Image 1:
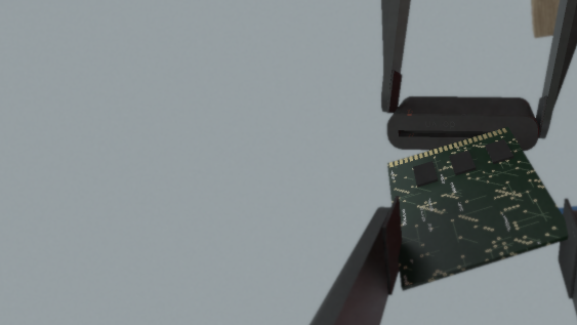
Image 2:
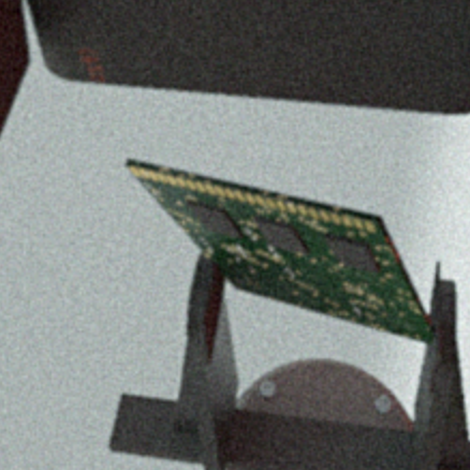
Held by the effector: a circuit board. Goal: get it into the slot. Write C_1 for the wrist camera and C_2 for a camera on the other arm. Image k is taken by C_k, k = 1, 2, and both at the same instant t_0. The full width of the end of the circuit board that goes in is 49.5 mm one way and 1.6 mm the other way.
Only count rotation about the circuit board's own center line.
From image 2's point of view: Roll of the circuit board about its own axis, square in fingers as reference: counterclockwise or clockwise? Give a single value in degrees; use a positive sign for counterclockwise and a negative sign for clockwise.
-13
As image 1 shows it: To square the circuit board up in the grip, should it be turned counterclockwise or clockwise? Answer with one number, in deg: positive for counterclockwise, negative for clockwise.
-13
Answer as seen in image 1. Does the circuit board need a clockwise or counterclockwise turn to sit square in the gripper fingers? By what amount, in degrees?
13° clockwise
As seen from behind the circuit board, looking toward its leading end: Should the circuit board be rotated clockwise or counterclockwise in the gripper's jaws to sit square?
Clockwise
